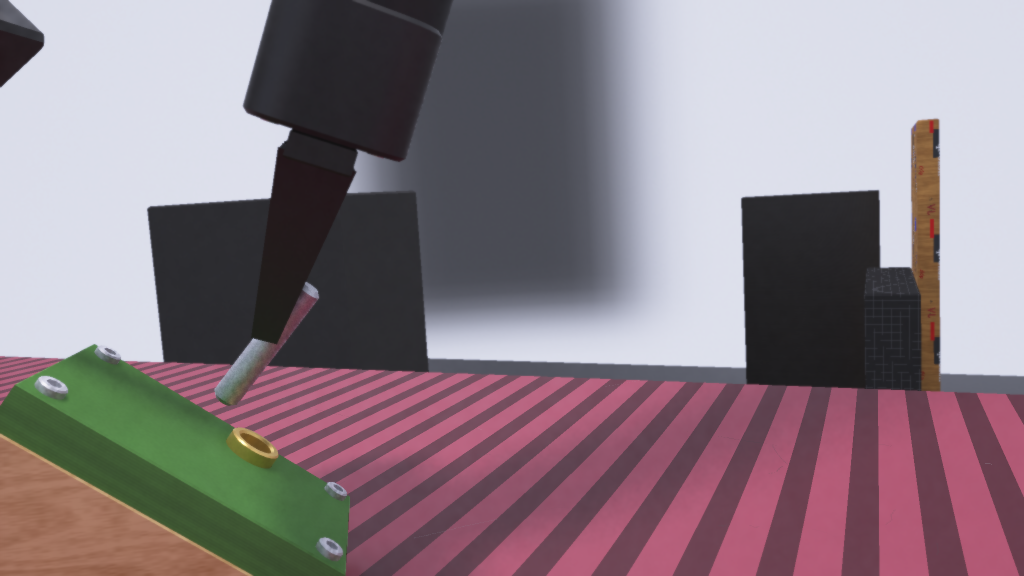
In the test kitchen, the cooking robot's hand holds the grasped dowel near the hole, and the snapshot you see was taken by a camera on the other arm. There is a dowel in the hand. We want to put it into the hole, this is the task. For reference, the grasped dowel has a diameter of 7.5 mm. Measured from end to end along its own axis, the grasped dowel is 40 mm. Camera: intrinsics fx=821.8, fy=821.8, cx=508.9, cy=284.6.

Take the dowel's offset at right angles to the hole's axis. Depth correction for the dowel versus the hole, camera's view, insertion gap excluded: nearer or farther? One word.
nearer
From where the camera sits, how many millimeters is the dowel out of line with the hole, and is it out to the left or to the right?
13.8 mm, to the left
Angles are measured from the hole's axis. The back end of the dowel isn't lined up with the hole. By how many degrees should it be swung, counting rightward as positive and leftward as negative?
-3°
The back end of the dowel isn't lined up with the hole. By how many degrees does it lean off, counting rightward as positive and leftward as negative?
+3°
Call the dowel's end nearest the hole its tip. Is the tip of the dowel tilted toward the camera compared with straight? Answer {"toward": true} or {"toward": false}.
{"toward": false}
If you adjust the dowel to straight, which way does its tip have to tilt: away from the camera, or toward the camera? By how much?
Toward the camera, 4 degrees
